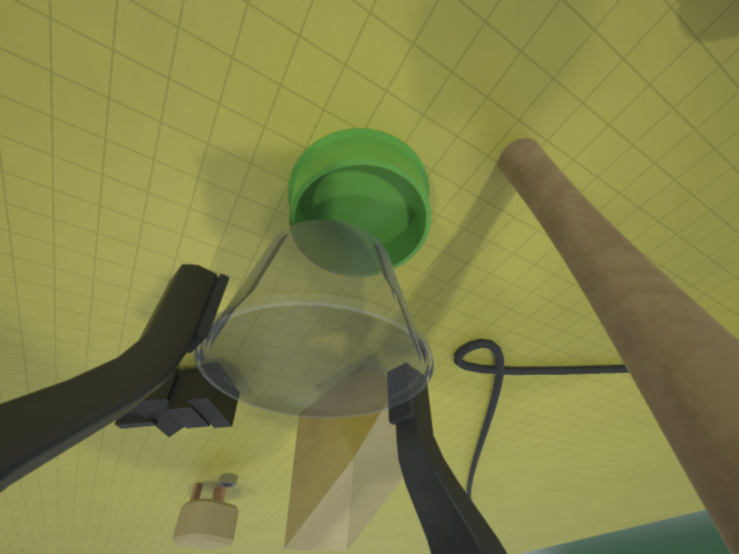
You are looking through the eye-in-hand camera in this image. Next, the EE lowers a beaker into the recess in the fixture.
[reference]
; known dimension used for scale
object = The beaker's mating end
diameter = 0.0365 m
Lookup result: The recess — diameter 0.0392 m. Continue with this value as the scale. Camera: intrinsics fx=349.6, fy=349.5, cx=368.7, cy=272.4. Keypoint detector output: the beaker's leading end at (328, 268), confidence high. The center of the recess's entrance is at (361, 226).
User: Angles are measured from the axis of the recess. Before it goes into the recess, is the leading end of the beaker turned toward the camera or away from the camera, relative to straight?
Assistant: toward
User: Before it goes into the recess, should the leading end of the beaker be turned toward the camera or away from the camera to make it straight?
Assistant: away
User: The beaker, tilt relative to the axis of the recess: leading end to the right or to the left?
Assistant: Right
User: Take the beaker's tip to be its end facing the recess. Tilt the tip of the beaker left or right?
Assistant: Left
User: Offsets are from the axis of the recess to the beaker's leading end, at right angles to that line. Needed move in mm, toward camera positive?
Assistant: 9 mm
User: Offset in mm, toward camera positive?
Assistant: -9 mm
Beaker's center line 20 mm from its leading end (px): (322, 324)
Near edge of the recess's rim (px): (363, 164)
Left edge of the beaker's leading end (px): (266, 266)
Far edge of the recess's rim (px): (359, 273)
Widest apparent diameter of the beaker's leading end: 125 px
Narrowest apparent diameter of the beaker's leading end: 86 px
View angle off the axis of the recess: 36 degrees
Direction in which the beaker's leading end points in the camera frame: [0.00, -0.73, 0.69]
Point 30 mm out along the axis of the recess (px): (365, 301)
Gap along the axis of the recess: 9 mm
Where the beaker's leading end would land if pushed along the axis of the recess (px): (329, 249)
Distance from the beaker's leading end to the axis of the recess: 13 mm
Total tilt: 4 degrees
